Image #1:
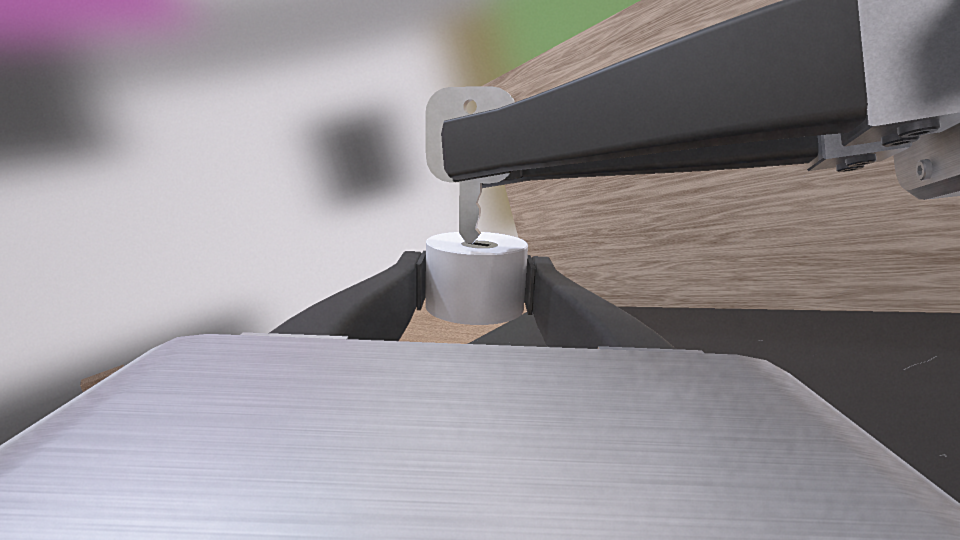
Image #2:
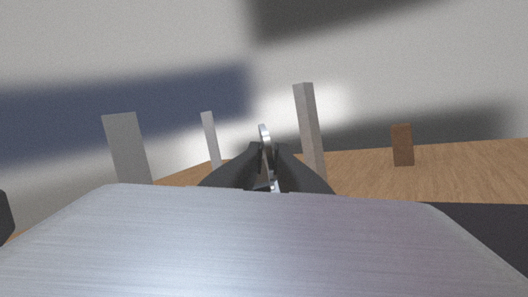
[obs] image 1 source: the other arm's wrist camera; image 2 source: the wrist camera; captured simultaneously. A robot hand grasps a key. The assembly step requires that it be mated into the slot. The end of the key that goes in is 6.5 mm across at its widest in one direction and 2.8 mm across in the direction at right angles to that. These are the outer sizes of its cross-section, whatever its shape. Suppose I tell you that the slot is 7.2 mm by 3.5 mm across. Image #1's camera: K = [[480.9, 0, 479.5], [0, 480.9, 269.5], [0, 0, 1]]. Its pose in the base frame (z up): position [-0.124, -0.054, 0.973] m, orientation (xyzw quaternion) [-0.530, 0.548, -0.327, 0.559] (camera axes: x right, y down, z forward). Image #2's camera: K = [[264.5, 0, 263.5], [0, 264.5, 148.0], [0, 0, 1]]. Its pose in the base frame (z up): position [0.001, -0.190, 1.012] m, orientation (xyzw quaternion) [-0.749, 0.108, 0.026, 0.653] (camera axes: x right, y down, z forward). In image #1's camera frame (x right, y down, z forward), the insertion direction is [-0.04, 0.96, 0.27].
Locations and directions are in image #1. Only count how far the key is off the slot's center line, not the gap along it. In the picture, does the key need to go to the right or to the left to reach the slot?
It needs to go to the right.

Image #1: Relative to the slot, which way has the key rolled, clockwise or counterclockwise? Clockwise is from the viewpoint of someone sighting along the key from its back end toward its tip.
counterclockwise

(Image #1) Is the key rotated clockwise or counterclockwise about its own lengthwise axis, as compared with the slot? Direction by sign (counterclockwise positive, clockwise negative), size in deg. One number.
12

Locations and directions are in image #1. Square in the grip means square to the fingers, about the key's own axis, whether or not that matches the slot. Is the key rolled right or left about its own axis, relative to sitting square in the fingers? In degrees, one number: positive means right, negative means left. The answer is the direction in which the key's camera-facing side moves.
11

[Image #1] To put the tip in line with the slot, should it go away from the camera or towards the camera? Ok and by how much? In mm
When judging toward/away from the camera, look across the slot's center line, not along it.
away, 11 mm

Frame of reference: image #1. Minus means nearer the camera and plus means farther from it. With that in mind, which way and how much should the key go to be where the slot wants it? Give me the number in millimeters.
+11 mm

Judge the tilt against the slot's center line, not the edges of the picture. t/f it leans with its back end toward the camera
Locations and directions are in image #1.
false

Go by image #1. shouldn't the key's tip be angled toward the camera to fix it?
no

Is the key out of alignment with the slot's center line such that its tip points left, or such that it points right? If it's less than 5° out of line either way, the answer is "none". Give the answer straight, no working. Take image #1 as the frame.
none

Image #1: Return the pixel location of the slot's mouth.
(479, 244)

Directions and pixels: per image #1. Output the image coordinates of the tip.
(470, 242)

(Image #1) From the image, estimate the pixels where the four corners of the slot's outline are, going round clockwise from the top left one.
(467, 243), (472, 242), (491, 244), (487, 246)

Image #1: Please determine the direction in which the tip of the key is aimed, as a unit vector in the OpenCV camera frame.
[-0.01, 0.97, 0.24]

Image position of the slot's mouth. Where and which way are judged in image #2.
(290, 189)

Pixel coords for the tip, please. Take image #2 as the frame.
(273, 189)

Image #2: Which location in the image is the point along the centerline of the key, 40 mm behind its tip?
(264, 135)

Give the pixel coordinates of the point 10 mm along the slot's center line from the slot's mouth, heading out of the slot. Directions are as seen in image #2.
(288, 177)

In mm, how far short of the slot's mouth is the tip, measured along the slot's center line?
3 mm

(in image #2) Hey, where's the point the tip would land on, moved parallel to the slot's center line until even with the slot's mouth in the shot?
(273, 193)

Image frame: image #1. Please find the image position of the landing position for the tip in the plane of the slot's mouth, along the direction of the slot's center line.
(469, 251)

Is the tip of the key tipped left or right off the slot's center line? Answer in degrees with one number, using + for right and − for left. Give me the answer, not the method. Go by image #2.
-1

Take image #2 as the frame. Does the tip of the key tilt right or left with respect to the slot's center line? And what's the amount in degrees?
left, 1°
